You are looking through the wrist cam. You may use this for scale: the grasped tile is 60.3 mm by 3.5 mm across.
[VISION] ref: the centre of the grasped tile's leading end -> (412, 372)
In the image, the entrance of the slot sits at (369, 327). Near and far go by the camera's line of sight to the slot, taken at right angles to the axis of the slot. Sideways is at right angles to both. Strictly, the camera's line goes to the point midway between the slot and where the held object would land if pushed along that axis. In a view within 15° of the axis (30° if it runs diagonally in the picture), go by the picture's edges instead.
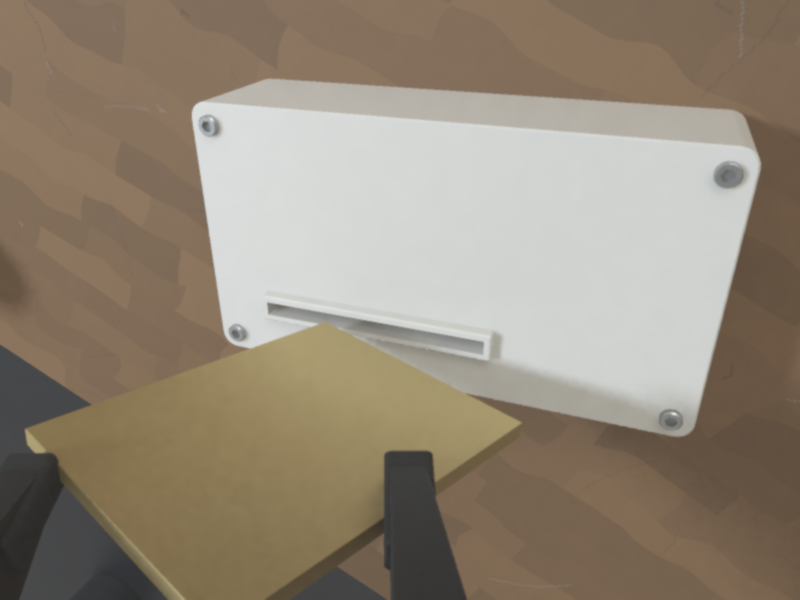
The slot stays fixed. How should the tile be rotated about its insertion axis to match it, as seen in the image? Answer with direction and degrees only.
counterclockwise 2 degrees
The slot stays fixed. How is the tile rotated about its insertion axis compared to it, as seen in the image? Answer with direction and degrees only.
clockwise 2 degrees
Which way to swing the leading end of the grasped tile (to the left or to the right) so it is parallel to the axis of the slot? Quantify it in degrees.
Left, 23 degrees
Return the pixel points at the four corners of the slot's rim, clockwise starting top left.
(266, 302), (484, 341), (483, 355), (268, 314)
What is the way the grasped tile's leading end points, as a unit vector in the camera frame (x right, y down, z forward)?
[0.67, -0.24, 0.70]
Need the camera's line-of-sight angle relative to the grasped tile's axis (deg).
47 degrees
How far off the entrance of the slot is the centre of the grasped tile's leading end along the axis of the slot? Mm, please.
15.4 mm
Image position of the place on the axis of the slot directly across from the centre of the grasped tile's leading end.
(345, 358)
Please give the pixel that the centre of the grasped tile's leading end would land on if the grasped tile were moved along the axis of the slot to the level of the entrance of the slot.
(432, 340)
